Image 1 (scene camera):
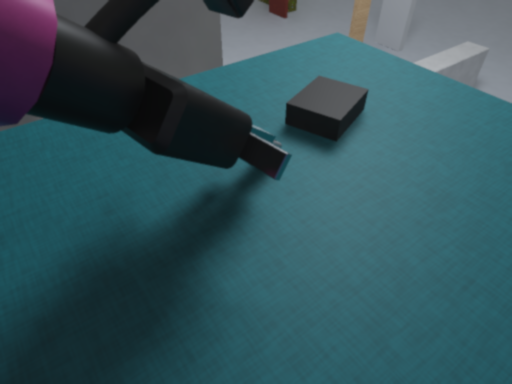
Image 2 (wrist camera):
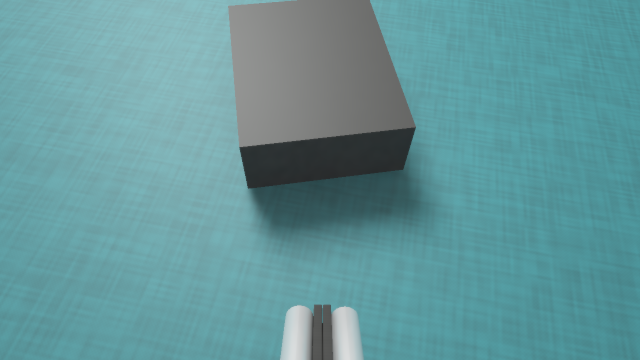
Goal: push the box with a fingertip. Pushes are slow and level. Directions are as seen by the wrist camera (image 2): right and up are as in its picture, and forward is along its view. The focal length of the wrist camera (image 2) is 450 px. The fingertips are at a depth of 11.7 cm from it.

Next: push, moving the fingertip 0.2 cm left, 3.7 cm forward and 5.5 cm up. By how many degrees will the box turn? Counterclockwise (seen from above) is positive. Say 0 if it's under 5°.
0

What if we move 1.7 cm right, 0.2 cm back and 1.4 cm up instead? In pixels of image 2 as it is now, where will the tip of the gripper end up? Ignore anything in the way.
(389, 269)

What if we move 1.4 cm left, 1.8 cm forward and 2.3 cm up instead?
(275, 228)
